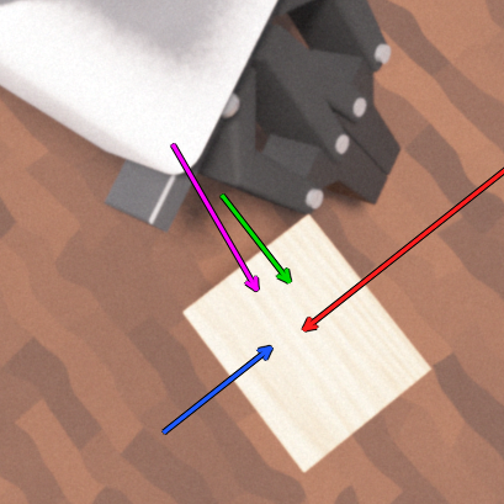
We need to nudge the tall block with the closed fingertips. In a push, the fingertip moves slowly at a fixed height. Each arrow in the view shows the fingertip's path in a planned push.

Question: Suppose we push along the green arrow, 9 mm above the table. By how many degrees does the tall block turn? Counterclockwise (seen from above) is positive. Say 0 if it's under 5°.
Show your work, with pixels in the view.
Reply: The push goes from (222, 196) to (288, 280).
In the view, it goes mostly down.
The center of mass is at (284, 327). Projected to the push's height, it's at (272, 320).
The push's line passes right of the center of mass.
Pushing down, right of the center of mass, turns it clockwise.
Answer: -22
